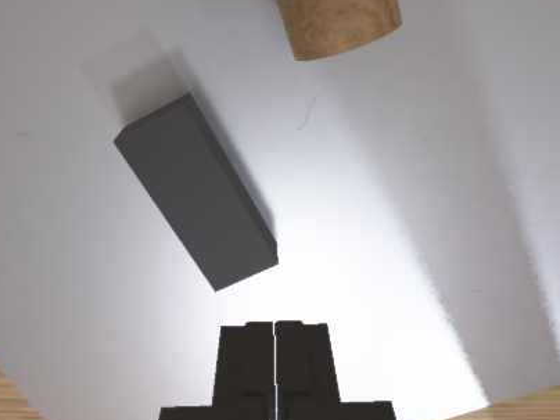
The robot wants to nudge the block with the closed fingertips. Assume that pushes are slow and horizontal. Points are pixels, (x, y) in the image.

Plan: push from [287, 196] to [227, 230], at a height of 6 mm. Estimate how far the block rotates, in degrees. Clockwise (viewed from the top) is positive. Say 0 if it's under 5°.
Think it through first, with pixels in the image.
In the image, it goes mostly left.
The center of mass is at [203, 197].
The push's line passes below the center of mass.
Pushing left, below the center of mass, turns it clockwise.
Answer: 37
